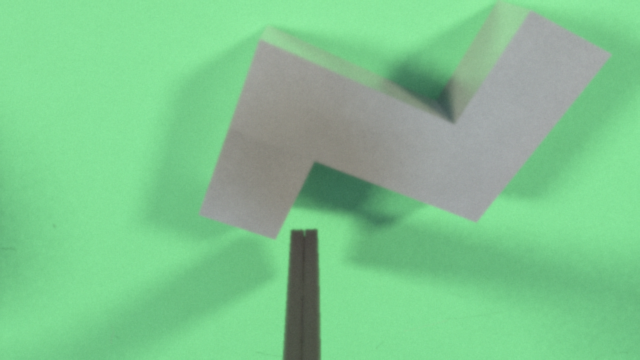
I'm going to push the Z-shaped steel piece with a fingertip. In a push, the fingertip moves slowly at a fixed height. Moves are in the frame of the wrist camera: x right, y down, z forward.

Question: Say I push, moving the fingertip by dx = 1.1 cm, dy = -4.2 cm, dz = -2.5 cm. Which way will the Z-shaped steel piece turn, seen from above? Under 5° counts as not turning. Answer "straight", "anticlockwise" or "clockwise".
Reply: clockwise
